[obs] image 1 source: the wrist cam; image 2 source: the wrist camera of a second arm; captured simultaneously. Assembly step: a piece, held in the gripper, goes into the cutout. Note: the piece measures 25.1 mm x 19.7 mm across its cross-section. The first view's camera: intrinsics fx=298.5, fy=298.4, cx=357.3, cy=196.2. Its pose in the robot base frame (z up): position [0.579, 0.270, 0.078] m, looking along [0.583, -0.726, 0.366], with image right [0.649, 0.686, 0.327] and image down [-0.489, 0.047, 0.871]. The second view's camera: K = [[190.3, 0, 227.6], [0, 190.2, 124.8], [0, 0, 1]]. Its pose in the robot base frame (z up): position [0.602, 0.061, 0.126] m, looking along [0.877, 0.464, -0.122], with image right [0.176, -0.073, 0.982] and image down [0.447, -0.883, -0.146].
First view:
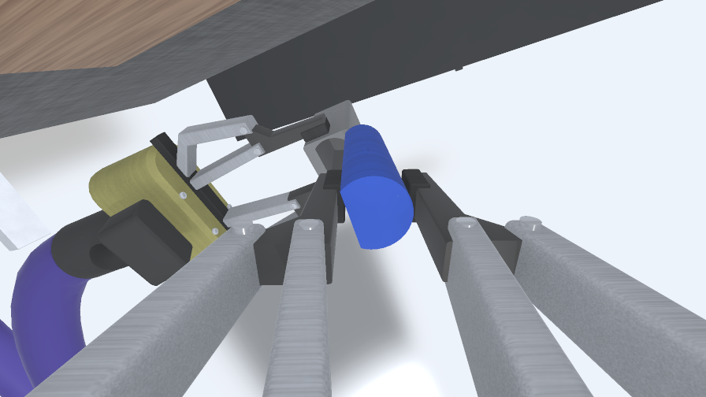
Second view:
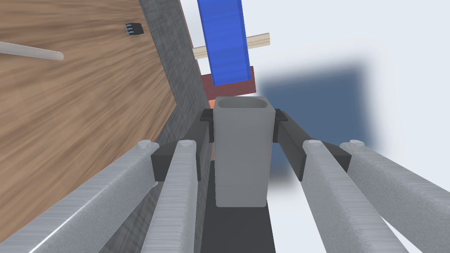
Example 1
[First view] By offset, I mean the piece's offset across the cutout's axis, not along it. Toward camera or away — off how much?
13.6 mm toward the camera.

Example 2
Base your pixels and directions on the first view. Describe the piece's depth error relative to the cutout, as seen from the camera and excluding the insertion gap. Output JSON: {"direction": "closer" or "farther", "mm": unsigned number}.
{"direction": "closer", "mm": 13.6}
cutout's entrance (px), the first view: (335,158)
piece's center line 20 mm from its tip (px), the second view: (227,49)
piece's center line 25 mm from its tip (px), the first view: (363,157)
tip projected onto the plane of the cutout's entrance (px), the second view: (232,94)
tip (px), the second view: (232,81)
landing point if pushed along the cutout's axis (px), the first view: (361,140)
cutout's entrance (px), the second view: (242,103)

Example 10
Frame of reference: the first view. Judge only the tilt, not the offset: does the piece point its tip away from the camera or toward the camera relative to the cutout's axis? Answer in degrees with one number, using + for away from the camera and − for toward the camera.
11

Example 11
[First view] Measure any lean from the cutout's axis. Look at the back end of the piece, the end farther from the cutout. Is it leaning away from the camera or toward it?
Toward it
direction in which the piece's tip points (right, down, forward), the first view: [-0.02, -0.39, 0.92]
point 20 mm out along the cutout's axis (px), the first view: (333,174)

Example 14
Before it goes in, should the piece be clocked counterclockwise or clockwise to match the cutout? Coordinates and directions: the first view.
counterclockwise

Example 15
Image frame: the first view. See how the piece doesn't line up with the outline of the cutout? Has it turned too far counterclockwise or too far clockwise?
clockwise
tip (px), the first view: (362,145)

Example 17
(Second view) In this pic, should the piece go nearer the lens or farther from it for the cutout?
Nearer

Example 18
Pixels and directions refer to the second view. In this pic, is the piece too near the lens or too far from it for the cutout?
Too far
